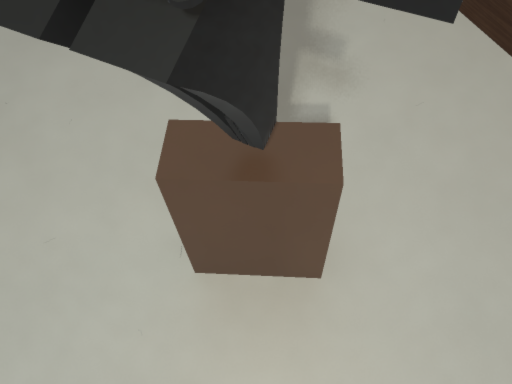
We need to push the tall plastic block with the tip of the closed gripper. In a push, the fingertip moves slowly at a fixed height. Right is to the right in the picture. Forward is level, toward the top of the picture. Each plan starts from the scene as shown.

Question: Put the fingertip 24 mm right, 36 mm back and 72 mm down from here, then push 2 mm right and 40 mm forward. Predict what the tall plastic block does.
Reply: It slides, and turns counterclockwise by about 35° (seen from above).

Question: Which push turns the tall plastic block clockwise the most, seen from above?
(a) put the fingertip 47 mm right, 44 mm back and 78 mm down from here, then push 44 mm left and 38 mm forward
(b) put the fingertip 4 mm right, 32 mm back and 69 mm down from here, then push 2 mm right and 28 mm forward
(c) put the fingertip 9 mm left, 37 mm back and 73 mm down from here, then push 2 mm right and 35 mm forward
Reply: (c)

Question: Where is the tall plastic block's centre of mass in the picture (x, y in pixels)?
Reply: (255, 210)

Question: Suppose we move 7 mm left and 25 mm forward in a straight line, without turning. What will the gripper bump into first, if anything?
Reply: Nothing

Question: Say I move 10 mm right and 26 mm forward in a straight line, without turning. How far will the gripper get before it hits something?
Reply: All the way
